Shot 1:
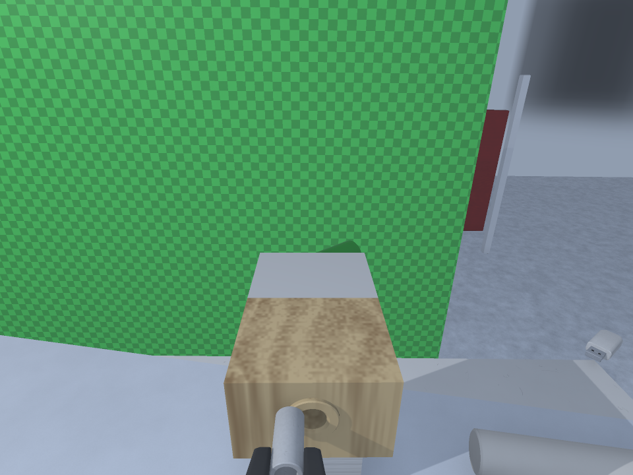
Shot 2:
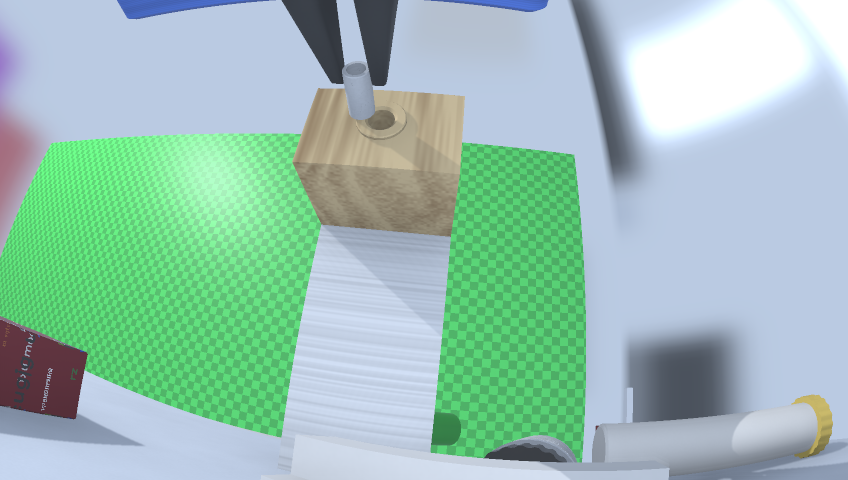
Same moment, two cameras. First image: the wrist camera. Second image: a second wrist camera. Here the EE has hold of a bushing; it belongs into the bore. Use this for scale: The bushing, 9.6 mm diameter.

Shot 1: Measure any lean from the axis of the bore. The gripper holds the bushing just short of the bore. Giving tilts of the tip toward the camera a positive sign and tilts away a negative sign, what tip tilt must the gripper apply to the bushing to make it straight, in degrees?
+3°
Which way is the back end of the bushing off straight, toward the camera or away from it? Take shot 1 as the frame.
Toward the camera, by 3°.
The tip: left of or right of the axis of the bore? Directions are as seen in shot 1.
Left
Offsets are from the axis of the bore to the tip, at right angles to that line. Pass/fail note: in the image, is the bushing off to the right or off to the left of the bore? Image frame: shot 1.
Off to the left
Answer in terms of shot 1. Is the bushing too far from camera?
No
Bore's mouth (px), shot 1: (312, 421)
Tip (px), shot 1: (289, 417)
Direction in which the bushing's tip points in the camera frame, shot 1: [-0.02, -0.36, 0.93]
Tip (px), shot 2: (362, 110)
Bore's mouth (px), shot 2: (381, 117)
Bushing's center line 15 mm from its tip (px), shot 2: (357, 79)
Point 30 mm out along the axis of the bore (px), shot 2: (373, 53)
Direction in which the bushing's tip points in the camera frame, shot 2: [-0.01, 0.47, 0.88]
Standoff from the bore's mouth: 0.4 mm
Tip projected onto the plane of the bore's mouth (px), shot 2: (362, 111)
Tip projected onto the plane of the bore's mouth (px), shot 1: (290, 416)
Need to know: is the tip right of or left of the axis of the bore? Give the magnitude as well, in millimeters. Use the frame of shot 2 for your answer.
Left, 6.4 mm
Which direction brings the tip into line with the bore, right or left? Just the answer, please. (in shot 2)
Right
